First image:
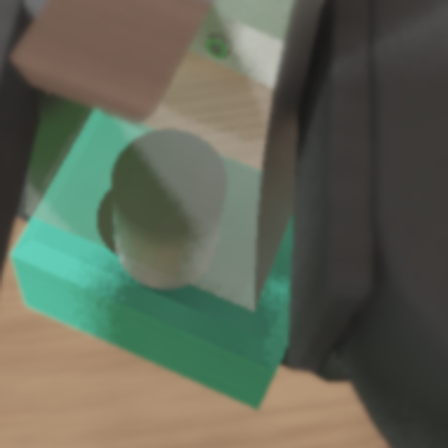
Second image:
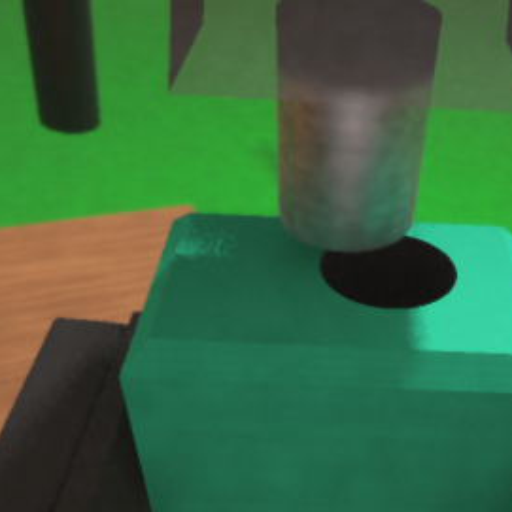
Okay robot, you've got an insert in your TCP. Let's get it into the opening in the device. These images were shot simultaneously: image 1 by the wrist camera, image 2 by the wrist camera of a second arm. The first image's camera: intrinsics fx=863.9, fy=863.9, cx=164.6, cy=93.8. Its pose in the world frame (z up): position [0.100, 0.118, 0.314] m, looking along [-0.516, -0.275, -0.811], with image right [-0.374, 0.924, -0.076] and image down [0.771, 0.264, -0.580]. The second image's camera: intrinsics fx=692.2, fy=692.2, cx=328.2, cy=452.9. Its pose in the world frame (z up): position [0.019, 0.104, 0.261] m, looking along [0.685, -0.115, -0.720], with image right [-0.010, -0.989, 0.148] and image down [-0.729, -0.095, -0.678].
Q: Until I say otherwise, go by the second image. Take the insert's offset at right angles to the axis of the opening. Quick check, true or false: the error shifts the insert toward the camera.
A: False
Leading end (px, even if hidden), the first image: (166, 242)
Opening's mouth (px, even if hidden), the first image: (145, 218)
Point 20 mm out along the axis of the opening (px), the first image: (148, 115)
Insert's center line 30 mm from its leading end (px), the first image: (174, 70)
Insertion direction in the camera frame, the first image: [-0.03, 0.55, 0.83]
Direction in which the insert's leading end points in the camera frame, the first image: [-0.02, 0.54, 0.84]
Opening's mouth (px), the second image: (388, 268)
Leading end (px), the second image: (345, 218)
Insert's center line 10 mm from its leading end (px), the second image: (355, 72)
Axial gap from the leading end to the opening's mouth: 2 mm
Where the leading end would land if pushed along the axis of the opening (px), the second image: (343, 248)
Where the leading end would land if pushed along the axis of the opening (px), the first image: (165, 251)
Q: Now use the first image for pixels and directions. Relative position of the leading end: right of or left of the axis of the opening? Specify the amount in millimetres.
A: Right, 2 mm
